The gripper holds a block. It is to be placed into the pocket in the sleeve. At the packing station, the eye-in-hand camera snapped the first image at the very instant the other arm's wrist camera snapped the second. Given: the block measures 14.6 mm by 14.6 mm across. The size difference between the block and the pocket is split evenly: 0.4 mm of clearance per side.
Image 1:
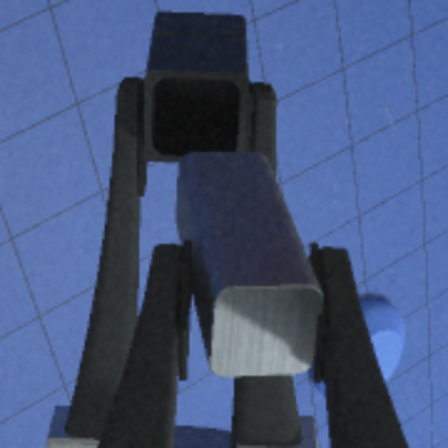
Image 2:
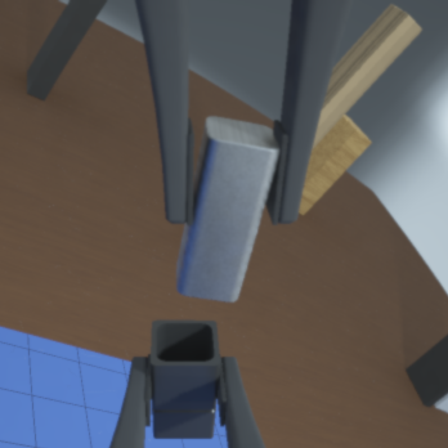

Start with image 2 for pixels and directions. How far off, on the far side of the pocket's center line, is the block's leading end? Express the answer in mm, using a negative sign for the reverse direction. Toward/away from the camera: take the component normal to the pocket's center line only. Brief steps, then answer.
Image 2: tip at (206, 281), pocket at (184, 341)
Image 1: tip at (221, 191), pocket at (195, 118)
Let g be the gap along the axis, d the offset away from image 2's camera, and s the offset to the right in image 2
s ≈ 4.9 mm
In image 2 it looks 14.6 mm out along the axis: 0.74 g + 0.67 d - 0.01 s = 14.6
In image 1 it looks 11.5 mm out along the axis: 0.42 g - 0.91 d + 0.04 s = 11.5
Solving: g = 21.9 mm, d = -2.3 mm
Answer: -2.3
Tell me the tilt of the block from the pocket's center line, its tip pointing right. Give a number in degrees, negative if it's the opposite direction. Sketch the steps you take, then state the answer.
Tip at (206, 281)
30 mm back along its center line: (233, 168)
If it were straight, that would be at (211, 166)
The difference has a component of 22.0 px right
At about 4.78 px/mm, that's 22.0 / 4.78 = 4.6 mm
Its back end leans asin(4.6 / 30) = 9° that way, so its tip points left
Answer: -9
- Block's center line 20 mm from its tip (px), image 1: (242, 258)
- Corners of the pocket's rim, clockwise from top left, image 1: (152, 76), (241, 80), (236, 158), (151, 155)
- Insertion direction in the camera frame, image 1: [0.04, -0.60, 0.80]
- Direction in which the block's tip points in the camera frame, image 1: [-0.12, -0.60, 0.79]
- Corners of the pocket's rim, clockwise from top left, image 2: (156, 323), (211, 323), (215, 361), (155, 361)
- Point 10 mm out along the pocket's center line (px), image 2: (185, 312)
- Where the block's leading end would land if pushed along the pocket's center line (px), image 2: (203, 348)
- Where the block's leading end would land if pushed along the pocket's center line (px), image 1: (221, 132)
